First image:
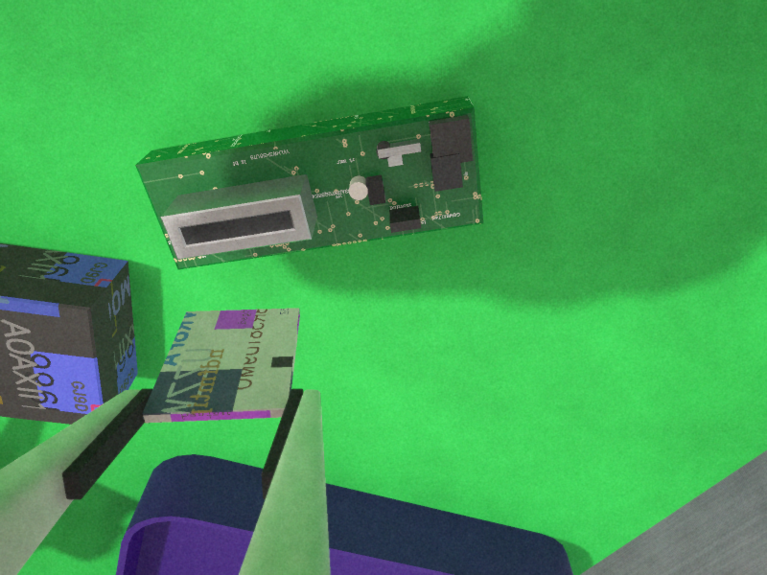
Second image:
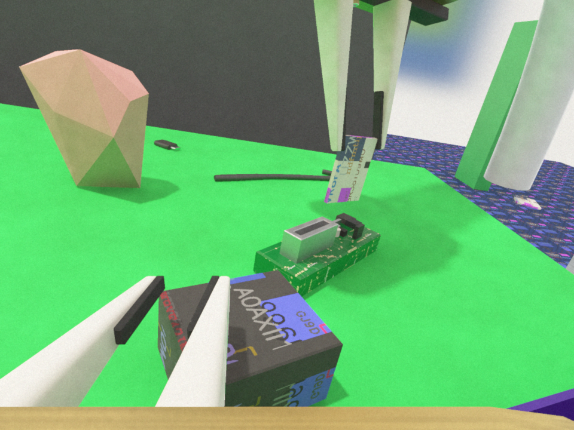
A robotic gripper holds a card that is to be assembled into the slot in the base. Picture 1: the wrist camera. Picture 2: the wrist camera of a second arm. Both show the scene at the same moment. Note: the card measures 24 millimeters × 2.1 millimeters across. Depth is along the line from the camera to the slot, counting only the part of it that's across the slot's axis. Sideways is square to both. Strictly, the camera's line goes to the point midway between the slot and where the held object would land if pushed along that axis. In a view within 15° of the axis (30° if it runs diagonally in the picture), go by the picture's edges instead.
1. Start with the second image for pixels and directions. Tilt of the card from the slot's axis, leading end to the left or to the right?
Left
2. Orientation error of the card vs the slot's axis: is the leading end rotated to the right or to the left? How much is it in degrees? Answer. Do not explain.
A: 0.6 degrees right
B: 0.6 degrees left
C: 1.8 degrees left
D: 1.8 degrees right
C
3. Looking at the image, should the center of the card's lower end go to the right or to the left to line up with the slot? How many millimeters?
Left, 11.3 mm
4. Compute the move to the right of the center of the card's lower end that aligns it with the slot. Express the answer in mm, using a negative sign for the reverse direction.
-11.3
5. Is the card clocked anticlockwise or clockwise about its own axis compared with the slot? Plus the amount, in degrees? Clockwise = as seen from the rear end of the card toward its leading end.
Clockwise, 9.6 degrees
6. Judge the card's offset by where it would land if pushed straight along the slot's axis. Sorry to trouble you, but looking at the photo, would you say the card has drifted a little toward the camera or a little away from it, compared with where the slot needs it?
toward
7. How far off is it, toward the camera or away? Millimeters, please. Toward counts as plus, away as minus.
+3.8 mm
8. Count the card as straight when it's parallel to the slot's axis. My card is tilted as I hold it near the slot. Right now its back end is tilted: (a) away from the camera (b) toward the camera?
a
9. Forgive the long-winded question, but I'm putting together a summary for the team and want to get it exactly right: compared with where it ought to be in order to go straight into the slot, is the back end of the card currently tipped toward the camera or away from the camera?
Away
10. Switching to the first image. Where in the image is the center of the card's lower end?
[243, 313]
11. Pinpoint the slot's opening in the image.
[236, 228]
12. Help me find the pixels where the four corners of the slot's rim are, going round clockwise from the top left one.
[179, 228], [288, 211], [293, 229], [186, 245]
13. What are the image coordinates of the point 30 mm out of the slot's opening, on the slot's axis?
[201, 296]
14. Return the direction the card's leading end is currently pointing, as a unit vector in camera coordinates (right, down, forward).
[-0.06, -0.52, 0.85]
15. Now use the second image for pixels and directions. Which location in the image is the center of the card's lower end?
[341, 201]
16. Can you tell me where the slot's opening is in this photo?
[312, 226]
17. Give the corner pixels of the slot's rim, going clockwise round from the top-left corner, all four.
[293, 231], [323, 219], [330, 222], [300, 234]
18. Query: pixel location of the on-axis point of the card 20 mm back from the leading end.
[353, 161]
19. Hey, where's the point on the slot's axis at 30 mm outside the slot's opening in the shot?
[324, 172]
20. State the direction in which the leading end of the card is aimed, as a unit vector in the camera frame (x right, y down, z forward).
[-0.21, 0.91, 0.37]
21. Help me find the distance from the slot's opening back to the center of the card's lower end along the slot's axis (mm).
18.9 mm
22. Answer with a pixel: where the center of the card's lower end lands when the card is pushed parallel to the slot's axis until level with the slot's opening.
[333, 235]
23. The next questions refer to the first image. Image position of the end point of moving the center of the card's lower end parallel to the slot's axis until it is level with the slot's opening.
[260, 270]
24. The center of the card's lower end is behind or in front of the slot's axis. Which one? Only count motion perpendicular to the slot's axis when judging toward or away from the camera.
Behind
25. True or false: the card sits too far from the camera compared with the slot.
True
